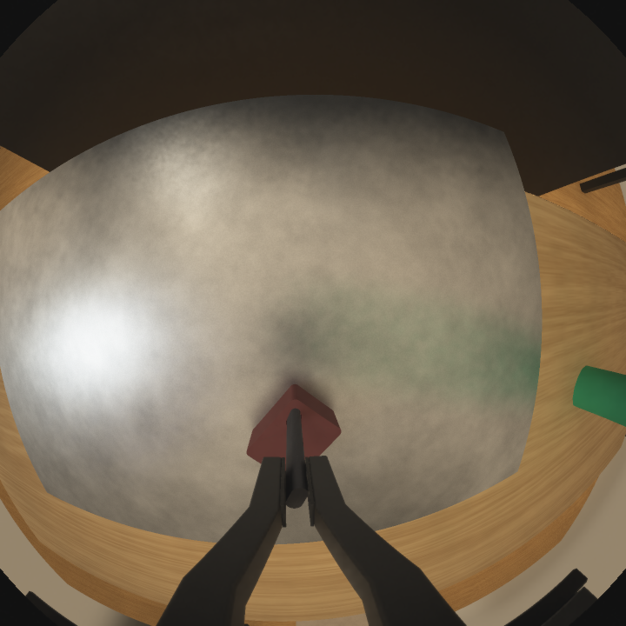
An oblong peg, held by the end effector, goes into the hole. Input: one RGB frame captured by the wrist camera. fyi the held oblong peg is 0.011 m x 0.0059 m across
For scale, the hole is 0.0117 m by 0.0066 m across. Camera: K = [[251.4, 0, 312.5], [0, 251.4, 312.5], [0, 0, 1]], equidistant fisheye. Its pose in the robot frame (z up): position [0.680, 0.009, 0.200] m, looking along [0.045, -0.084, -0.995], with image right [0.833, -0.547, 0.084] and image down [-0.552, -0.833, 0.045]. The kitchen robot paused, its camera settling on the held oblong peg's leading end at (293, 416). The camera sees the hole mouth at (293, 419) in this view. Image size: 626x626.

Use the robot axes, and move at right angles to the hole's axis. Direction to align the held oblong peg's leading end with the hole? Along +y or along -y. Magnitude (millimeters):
5 mm -y
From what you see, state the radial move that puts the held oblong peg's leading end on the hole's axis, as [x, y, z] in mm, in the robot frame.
[-3.0, -4.6, 0.0]
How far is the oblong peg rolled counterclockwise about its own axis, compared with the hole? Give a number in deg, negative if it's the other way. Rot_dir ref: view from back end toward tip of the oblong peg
16
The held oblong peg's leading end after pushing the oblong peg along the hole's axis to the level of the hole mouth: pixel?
(293, 411)
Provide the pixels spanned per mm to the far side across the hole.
1.4
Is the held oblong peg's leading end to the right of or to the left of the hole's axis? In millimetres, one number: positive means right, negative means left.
0
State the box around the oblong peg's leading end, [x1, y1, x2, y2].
[287, 408, 300, 424]
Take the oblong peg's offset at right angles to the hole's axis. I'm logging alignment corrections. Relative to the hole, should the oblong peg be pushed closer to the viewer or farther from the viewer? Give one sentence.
It should be pushed farther from the viewer.
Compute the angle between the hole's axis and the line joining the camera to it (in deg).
27
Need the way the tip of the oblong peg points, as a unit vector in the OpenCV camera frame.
[-0.08, -0.04, 1.00]
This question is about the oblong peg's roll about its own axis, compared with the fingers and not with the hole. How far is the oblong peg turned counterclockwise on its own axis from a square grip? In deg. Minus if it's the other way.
-23
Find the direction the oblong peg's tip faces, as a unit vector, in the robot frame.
[0.00, 0.00, -1.00]
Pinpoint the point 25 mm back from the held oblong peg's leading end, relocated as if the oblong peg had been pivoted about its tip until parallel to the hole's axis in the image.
(294, 438)
